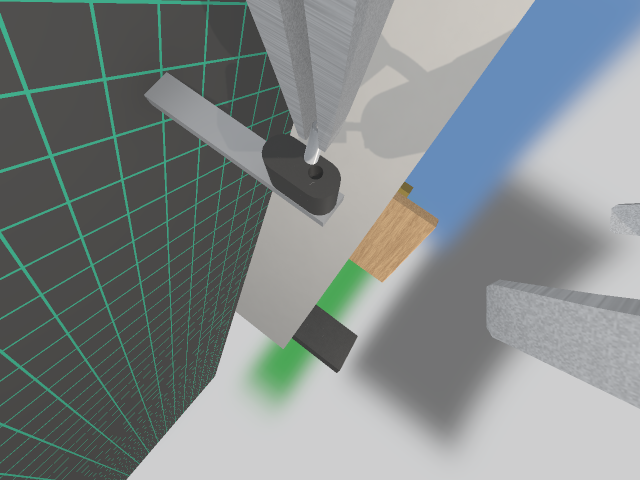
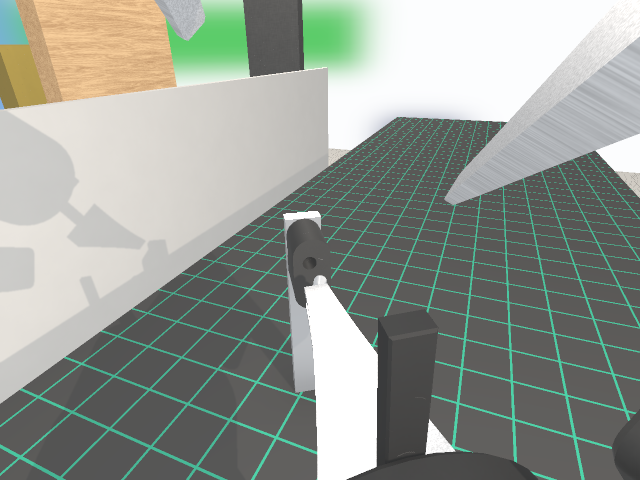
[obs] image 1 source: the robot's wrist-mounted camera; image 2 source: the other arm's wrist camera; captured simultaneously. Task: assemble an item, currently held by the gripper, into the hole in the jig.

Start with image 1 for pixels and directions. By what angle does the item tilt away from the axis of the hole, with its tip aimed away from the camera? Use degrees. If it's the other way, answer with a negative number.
-9

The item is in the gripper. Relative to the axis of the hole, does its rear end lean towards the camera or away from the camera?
Away

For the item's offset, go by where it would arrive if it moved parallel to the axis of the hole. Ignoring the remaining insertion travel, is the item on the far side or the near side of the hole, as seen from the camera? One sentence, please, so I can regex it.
It is on the near side.

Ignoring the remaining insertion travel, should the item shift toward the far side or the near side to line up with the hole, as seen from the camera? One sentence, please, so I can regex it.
It should shift toward the far side.

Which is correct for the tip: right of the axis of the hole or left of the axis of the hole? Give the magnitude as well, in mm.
Left, 2 mm

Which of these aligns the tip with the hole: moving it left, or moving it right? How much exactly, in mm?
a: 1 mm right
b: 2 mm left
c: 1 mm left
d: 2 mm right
d

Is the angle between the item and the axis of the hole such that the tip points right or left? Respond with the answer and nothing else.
Left

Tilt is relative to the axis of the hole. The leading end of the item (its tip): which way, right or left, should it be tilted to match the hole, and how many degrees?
Right, 11°
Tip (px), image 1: (310, 158)
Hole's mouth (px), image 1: (315, 172)
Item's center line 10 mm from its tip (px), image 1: (315, 143)
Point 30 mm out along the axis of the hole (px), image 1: (315, 140)
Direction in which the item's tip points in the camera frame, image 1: [-0.21, 0.37, 0.91]
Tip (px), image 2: (320, 280)
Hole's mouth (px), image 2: (309, 263)
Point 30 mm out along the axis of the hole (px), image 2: (320, 293)
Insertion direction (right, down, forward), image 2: [-0.19, -0.44, 0.88]
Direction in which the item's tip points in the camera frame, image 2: [0.06, -0.39, 0.92]
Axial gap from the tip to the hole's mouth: 18 mm
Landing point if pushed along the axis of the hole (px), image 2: (314, 264)
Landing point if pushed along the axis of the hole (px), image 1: (311, 174)

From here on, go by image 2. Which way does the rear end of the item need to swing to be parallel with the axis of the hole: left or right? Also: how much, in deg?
Unclear from this view: somewhere between 3° right and 41° right. I'd look again from closer, or from another side.
